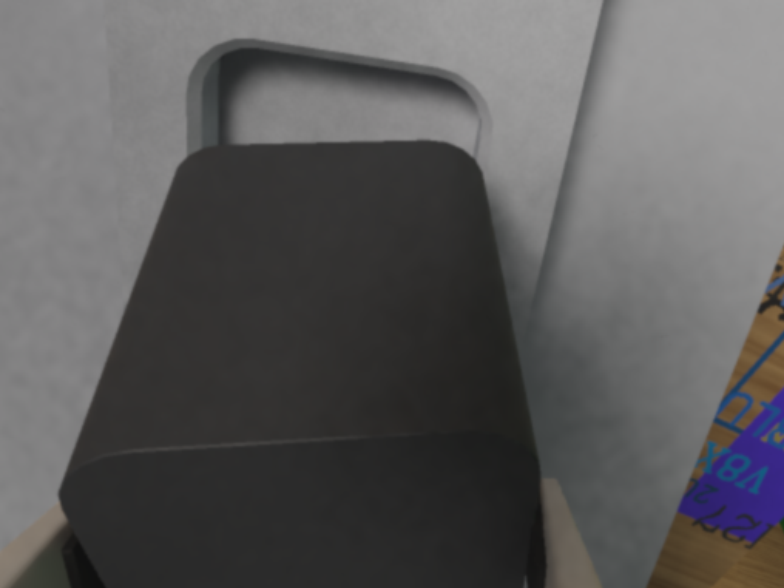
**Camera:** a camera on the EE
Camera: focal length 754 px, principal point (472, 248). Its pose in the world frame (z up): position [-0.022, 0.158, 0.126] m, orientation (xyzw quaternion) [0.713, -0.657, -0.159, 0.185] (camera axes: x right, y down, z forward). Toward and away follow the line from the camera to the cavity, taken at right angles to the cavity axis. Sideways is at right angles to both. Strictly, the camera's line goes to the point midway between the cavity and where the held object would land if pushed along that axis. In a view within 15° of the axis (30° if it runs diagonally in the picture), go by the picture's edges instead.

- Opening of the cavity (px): (335, 197)
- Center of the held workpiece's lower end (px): (339, 264)
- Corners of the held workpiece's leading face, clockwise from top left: (159, 145), (487, 137), (475, 354), (219, 367)
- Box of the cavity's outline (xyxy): [197, 41, 490, 324]
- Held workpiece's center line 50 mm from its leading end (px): (324, 532)
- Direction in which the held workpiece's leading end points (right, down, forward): [-0.10, -0.63, 0.77]
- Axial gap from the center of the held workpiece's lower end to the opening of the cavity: 0.015 m
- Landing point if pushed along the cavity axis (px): (350, 224)
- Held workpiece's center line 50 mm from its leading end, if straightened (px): (278, 480)
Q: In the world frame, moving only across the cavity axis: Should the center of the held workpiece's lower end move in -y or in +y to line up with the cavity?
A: +y
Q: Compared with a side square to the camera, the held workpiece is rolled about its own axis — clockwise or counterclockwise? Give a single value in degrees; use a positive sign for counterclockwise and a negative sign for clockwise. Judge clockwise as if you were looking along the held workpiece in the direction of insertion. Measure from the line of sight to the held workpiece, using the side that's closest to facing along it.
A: +7
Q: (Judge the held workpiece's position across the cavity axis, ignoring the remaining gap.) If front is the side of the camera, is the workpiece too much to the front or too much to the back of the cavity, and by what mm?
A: Too much to the back, 5 mm.
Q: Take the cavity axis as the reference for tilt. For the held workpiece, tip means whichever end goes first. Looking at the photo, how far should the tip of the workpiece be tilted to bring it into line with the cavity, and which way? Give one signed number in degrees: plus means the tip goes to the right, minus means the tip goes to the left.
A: 8°
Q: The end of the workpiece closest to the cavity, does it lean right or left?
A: It leans left.
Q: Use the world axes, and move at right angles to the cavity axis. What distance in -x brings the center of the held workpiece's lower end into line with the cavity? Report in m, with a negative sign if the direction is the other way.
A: -0.006
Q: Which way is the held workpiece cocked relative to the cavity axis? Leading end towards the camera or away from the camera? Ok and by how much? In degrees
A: Towards, 9 degrees
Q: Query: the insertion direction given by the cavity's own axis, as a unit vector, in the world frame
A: [0.00, 0.00, -1.00]
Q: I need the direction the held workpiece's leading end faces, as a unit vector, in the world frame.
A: [0.19, 0.10, -0.98]
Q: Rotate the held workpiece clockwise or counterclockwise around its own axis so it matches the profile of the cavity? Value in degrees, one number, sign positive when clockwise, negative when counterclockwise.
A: +8
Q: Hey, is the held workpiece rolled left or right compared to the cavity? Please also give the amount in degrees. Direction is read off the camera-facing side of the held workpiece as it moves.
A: Left, 8 degrees
